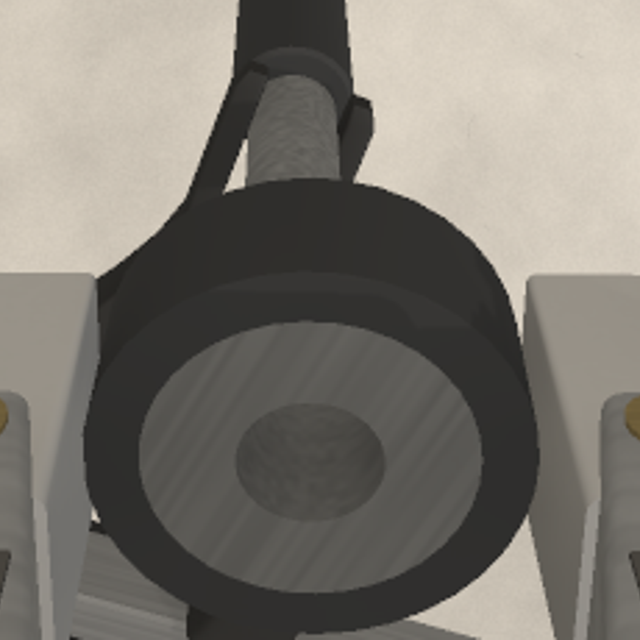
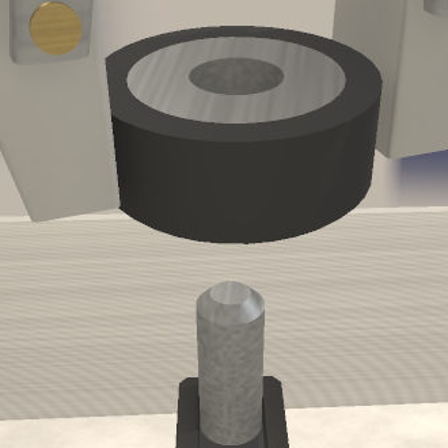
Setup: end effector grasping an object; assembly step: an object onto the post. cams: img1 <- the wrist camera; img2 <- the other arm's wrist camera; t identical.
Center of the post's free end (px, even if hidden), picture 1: (293, 242)
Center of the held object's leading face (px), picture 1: (312, 348)
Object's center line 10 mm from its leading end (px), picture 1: (310, 436)
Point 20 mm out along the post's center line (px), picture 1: (293, 382)
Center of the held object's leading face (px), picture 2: (237, 173)
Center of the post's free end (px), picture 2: (230, 292)
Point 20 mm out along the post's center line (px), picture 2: (229, 159)
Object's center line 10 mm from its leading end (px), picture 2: (236, 97)
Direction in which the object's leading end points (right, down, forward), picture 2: [-0.01, 0.77, 0.64]
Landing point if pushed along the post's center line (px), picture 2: (237, 285)
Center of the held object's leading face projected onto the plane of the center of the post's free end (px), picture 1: (309, 231)
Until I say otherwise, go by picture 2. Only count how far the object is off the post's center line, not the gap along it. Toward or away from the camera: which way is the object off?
Away from the camera
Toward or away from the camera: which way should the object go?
Toward the camera
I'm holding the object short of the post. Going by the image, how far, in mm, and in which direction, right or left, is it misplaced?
1.0 mm, right
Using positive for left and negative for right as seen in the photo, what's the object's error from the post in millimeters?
-1.0 mm
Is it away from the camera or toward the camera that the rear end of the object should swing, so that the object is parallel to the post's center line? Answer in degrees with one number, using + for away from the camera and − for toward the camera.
+2.1
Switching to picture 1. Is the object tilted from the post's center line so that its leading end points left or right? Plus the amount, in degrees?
1.5° right
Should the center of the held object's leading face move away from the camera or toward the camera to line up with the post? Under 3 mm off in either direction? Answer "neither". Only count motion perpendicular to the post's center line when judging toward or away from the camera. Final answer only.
neither
